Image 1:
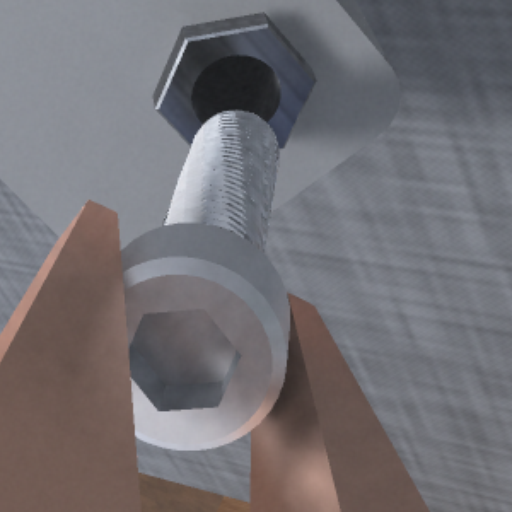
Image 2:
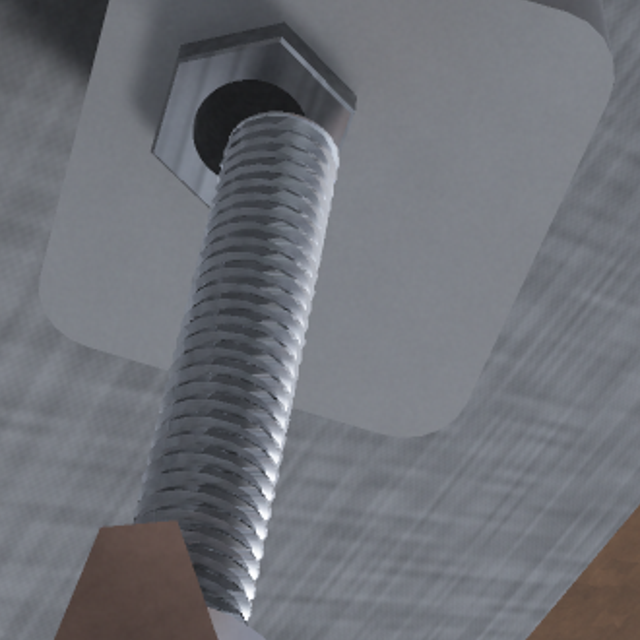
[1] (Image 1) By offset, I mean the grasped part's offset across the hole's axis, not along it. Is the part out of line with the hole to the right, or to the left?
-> left

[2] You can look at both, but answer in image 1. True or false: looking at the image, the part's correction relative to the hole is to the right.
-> True

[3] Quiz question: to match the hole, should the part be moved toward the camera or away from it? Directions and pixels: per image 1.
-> Toward it

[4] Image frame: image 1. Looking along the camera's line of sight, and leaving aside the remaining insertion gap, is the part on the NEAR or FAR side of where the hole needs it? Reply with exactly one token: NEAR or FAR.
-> FAR

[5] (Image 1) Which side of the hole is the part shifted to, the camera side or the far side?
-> The far side, 4.0 mm.

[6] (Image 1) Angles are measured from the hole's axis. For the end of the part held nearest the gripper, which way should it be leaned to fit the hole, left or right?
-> right

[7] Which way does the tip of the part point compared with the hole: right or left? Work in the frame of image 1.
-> Right

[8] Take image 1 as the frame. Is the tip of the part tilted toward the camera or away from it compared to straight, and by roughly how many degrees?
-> Away from the camera, 17°

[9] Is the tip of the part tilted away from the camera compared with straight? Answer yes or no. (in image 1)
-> yes
